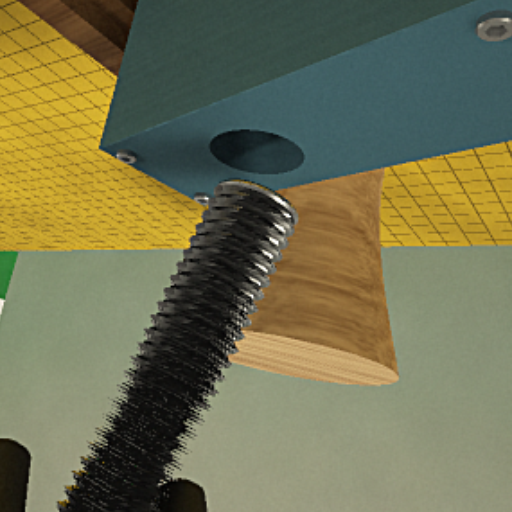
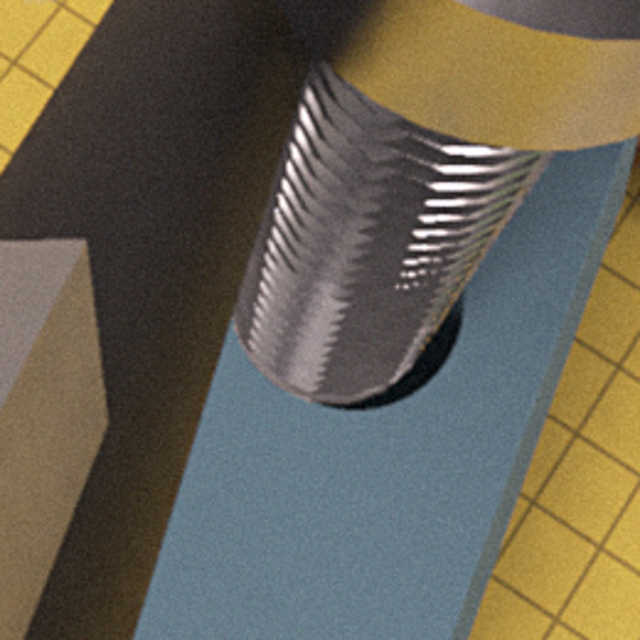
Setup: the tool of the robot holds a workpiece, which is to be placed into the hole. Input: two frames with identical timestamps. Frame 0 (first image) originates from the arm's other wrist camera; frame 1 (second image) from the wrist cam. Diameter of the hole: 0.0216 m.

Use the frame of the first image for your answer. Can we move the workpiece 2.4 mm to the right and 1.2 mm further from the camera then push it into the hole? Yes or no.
No. That move goes the wrong way. Swing the workpiece's tail end 14 deg to the right, pivoting on its tip. Shift the workpiece 2.4 mm to the left and 1.2 mm further from the camera. Then slide it straight in.
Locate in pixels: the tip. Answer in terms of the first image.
[258, 201]
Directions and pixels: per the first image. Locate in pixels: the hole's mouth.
[255, 153]
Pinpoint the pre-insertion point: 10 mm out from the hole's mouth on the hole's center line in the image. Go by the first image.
[248, 192]
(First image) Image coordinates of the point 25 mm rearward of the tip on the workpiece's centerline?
[210, 300]
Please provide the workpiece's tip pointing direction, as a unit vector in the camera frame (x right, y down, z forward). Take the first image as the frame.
[0.46, -0.86, 0.22]
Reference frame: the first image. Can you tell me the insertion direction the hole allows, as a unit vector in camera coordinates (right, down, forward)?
[0.24, -0.93, 0.28]
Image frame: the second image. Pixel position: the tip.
[331, 304]
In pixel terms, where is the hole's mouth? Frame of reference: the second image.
[360, 306]
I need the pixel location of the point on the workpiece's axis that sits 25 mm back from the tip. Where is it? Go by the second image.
[369, 222]
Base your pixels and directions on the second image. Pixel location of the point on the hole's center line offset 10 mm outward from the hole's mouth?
[352, 287]
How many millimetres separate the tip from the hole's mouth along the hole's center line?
12.1 mm
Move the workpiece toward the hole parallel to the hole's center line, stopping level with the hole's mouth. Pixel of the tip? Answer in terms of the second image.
[343, 326]
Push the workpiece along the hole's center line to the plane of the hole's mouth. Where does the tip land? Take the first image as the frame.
[267, 152]
